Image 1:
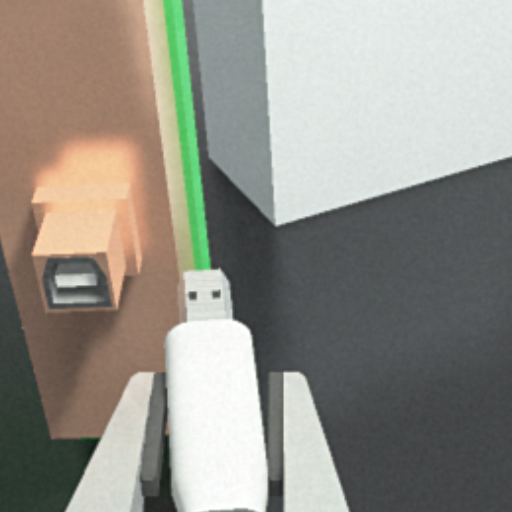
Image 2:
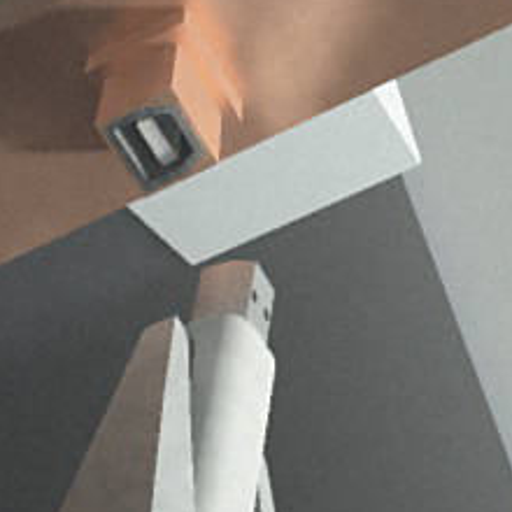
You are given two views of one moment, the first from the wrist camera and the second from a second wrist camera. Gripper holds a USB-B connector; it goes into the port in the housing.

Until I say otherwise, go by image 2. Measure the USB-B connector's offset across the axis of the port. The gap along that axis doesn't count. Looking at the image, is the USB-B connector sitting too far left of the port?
No

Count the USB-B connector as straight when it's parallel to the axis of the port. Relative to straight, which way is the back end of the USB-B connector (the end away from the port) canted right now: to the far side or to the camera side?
Far side

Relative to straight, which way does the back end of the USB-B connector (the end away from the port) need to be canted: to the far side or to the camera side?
Camera side

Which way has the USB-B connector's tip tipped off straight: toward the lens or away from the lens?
Toward the lens, by 10°.

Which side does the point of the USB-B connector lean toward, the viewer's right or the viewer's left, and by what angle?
The viewer's right, 5°

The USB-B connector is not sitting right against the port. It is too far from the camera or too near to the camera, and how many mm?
Too far from the camera, by 16.8 mm.
